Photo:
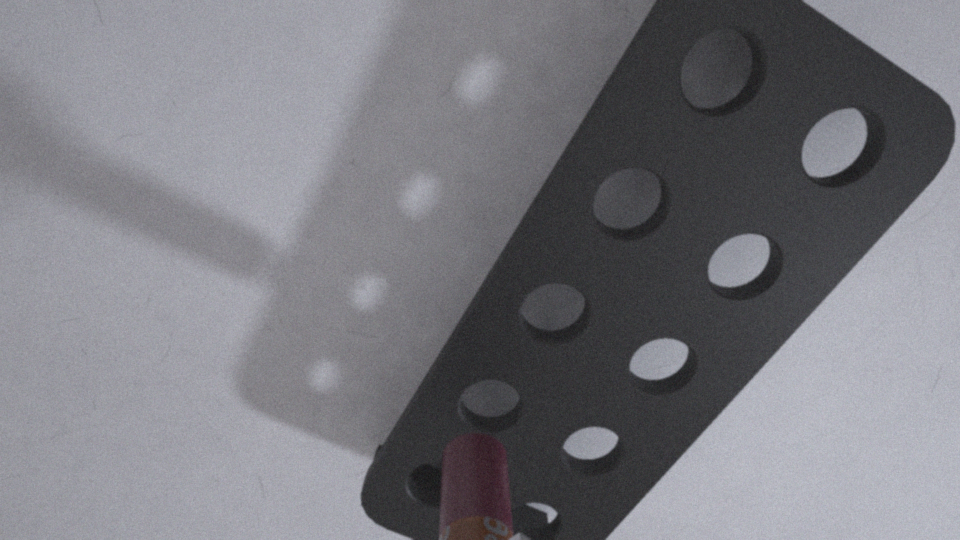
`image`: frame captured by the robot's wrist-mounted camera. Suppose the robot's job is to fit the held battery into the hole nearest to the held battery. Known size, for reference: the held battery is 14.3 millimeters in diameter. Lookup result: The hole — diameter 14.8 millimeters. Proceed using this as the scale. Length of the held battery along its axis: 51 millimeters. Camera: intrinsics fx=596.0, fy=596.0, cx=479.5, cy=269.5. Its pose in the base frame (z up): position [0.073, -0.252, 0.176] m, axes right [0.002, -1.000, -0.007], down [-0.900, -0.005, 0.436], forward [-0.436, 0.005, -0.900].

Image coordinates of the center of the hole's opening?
(490, 406)
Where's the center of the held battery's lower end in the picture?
(474, 455)
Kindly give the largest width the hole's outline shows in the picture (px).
61
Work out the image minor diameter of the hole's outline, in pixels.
49
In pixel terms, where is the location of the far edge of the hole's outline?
(490, 430)
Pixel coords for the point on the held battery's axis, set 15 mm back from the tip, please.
(475, 510)
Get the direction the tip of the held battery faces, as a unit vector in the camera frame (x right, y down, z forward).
[-0.02, -0.47, 0.88]
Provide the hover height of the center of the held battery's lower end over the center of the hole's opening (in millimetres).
12.3
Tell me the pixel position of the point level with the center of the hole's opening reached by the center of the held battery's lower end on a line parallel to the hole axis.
(475, 419)
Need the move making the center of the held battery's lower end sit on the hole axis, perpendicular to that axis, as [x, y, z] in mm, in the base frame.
[3.9, -3.7, 0.0]
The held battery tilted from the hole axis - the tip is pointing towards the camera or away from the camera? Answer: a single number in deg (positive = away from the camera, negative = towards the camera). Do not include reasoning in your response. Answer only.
-1.9
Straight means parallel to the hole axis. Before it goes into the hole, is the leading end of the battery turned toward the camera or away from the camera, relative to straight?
toward
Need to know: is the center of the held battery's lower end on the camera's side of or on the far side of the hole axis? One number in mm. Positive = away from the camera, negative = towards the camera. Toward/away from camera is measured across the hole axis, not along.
3.9
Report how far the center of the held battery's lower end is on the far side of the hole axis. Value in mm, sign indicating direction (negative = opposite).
3.9
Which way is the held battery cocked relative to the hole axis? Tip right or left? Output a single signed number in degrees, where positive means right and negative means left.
-1.7
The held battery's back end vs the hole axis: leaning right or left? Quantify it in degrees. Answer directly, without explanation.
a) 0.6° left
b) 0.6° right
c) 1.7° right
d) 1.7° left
c
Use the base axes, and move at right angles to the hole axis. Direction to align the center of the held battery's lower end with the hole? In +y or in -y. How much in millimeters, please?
3.7 mm -y
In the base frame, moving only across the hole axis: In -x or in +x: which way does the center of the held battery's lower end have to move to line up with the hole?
+x
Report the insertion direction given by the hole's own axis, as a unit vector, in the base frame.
[0.00, 0.00, -1.00]
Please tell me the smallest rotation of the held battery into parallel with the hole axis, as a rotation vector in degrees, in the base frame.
[-2, 2, 0]
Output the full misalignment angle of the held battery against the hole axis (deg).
2.6
